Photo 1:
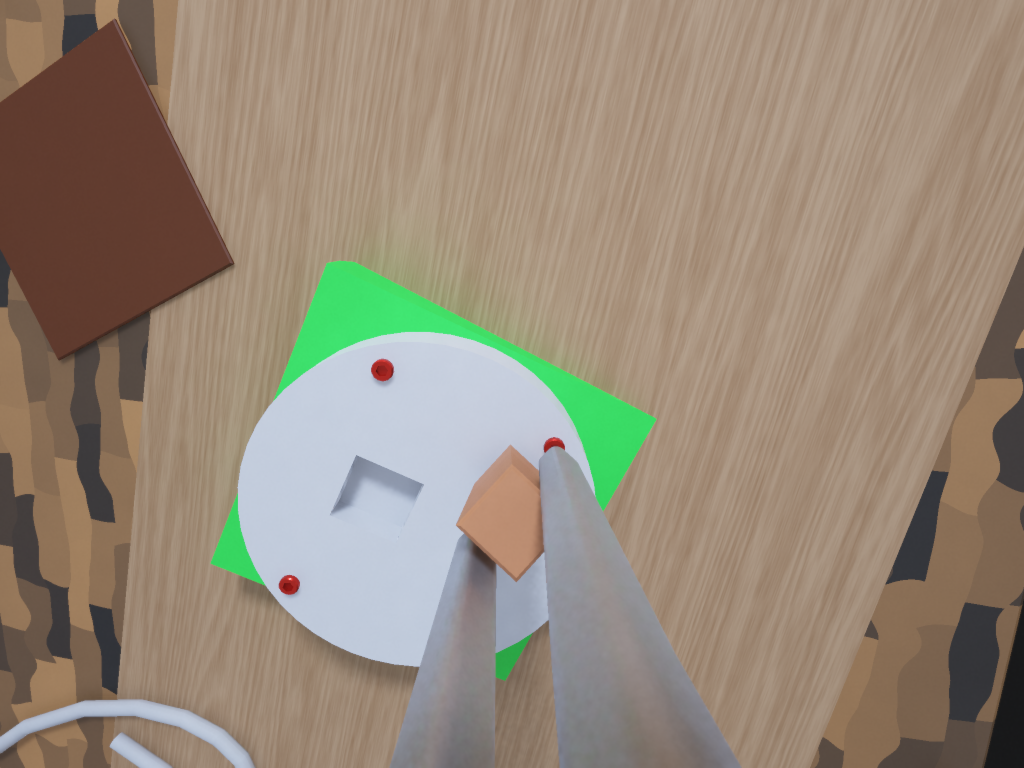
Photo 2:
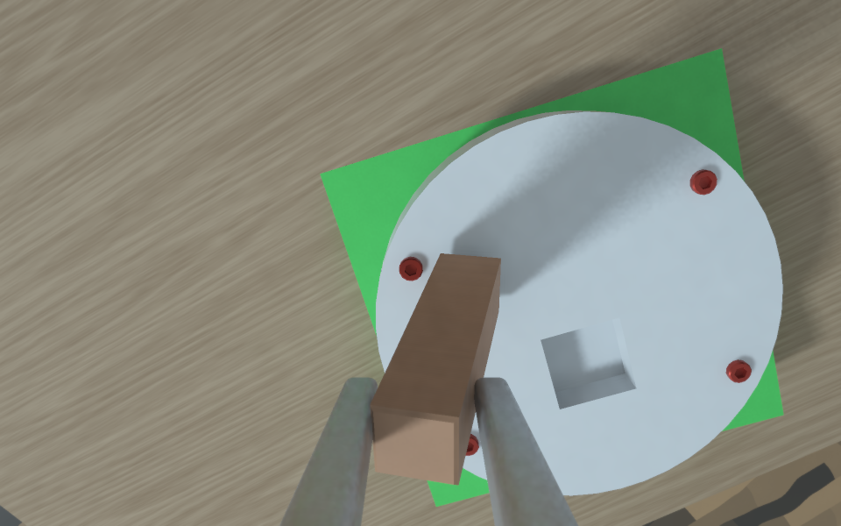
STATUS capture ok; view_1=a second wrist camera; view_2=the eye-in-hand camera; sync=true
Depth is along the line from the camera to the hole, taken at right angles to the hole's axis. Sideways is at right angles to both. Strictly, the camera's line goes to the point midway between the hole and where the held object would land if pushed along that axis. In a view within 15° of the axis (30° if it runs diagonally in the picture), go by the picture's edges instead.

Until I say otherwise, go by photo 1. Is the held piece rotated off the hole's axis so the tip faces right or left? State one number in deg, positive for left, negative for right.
-4
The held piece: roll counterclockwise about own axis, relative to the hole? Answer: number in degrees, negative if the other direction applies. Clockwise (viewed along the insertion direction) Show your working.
Across its tip, its midline runs from (495, 499) to (528, 463)
Matched to the hole, that would run from (501, 503) to (522, 459)
So it's rolled about 17° clockwise
Final answer: -17
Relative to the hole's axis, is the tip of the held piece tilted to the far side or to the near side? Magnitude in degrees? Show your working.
If it were straight, the held piece would be seen about 25° from end-on
It's seen about 7° from end-on
Its back end leans 25 - 7 = 18° to the near side, so its tip points to the far side
Final answer: 18° to the far side
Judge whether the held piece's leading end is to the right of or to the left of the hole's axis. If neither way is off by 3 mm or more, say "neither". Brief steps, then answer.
Tip at (511, 481), hole at (376, 500)
Gap along the axis ≈ 3.3 mm
Pushed straight in, it lands at (511, 476)
Its miss has a component of 124.9 px right
Scale that way ≈ 3.18 px/mm
Offset = 124.9 / 3.18 = 39.3 mm
Final answer: right
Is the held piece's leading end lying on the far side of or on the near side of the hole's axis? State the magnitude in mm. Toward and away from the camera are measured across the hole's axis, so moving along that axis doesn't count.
19.0 mm to the near side
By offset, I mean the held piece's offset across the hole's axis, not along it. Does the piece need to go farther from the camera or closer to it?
Farther from the camera, by 19.0 mm.
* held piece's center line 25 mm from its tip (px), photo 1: (512, 493)
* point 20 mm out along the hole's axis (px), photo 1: (360, 532)
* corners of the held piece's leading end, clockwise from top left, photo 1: (510, 447), (545, 480), (513, 515), (478, 482)
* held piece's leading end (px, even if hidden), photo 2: (470, 281)
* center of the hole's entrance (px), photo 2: (589, 364)
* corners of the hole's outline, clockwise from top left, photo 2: (540, 339), (619, 317), (636, 388), (559, 409)
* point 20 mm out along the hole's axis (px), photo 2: (609, 397)
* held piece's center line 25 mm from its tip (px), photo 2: (453, 331)
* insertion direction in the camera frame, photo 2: [0.00, -0.26, 0.96]
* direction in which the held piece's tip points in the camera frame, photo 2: [0.23, -0.45, 0.87]
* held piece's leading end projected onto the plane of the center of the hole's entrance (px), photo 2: (469, 277)
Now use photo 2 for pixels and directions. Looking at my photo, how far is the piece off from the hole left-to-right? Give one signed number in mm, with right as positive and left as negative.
-19.5 mm
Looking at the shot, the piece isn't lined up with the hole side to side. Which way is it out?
Left
